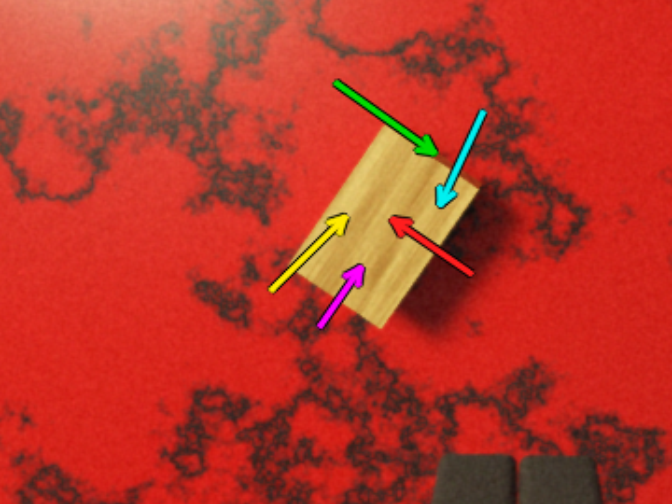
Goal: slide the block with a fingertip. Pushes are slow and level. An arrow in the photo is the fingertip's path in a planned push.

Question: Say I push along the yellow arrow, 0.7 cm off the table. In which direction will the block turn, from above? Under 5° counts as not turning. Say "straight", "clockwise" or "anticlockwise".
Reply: clockwise
